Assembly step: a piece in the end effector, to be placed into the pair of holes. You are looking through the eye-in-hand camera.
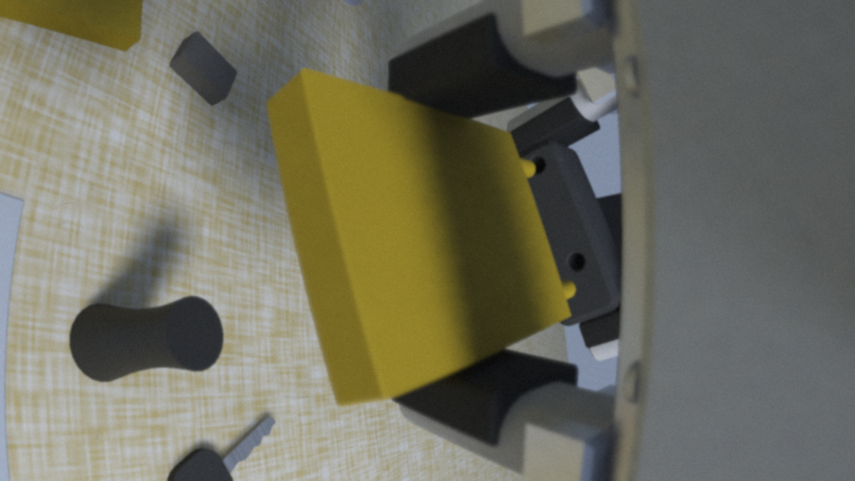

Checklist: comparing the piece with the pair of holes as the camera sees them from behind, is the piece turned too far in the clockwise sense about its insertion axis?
Yes

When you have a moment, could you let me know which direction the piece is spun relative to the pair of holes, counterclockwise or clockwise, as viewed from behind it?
Clockwise

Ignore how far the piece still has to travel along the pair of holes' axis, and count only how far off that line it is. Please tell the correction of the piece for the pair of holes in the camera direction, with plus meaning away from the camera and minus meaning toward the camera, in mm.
+7.7 mm

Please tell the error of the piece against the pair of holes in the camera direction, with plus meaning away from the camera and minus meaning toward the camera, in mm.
-7.7 mm

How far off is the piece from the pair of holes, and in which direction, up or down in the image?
4.8 mm down

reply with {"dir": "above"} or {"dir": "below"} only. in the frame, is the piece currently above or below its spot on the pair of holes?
{"dir": "below"}

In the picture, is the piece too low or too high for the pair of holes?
It's too low in the picture.

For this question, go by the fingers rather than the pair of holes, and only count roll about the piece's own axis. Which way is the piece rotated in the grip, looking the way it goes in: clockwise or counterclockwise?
counterclockwise

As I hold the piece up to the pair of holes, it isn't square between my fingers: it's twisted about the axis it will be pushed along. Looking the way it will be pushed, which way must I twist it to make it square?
Clockwise
